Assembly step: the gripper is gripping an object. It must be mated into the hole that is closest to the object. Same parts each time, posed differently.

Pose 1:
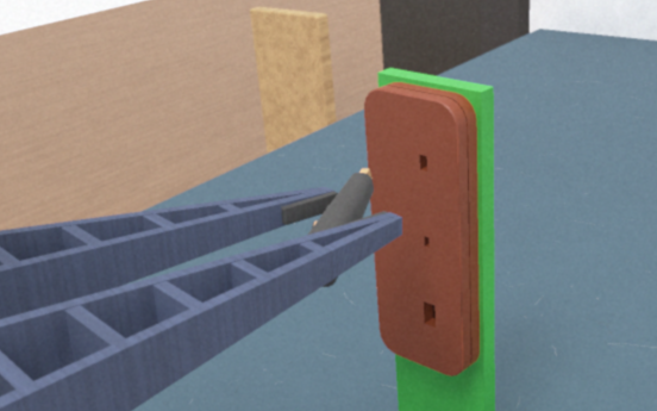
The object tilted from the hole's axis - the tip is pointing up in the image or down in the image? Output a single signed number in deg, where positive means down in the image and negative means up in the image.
-20
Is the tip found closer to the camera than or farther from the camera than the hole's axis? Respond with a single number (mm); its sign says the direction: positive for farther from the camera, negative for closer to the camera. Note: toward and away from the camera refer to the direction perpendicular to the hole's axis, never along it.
-1.5
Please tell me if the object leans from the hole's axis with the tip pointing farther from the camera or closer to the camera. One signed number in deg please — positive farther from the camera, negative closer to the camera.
17
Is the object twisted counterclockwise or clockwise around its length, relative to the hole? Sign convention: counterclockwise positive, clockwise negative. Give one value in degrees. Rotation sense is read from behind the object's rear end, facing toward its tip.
3
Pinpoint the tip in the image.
(367, 174)
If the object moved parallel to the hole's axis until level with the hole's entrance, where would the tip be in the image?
(421, 150)
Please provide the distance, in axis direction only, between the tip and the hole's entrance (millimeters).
24.3

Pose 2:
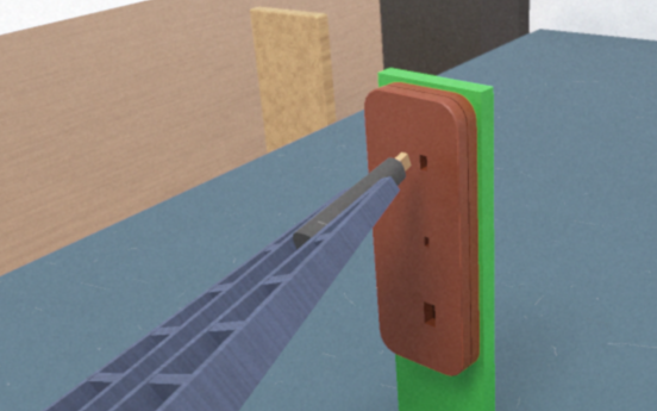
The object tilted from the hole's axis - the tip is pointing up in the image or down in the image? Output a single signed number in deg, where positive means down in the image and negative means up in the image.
-15
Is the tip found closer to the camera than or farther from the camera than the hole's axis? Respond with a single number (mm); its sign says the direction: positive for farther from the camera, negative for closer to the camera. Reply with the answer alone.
-1.7
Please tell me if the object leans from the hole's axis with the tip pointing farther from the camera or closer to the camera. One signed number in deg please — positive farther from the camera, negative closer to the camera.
-8
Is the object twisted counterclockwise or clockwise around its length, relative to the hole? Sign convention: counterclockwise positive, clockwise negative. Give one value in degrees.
1
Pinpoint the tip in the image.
(406, 158)
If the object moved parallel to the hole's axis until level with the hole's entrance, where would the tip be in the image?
(422, 151)
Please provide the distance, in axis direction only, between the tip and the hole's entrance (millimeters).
7.6
